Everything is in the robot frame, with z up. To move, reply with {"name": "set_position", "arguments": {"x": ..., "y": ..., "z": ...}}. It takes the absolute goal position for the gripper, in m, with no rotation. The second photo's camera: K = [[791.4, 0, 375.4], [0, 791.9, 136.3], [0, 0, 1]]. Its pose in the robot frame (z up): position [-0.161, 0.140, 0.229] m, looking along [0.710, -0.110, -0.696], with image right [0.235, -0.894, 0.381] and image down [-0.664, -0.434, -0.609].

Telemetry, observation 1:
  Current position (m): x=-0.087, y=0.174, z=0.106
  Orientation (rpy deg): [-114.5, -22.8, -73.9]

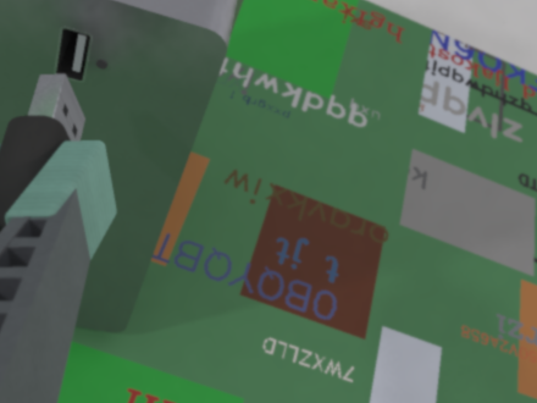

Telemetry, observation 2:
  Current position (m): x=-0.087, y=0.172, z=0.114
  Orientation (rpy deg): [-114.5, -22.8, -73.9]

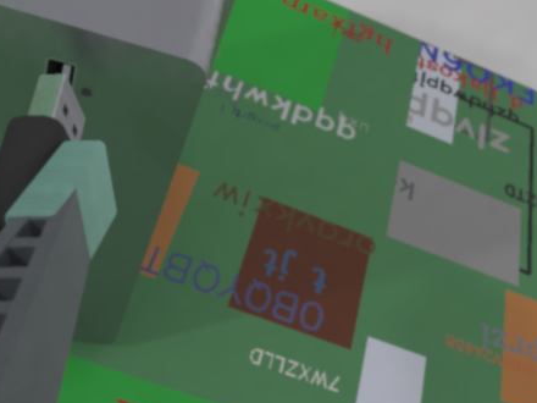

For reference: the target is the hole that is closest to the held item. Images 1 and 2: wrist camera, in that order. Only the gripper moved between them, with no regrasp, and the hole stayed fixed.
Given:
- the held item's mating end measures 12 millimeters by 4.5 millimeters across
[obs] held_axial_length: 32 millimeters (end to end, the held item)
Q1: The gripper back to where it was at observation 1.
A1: {"name": "set_position", "arguments": {"x": -0.087, "y": 0.174, "z": 0.106}}
